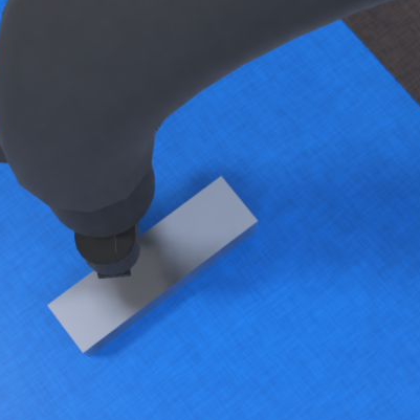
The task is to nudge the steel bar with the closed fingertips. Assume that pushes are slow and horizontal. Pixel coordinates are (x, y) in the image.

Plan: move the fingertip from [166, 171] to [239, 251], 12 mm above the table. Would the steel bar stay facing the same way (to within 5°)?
No.
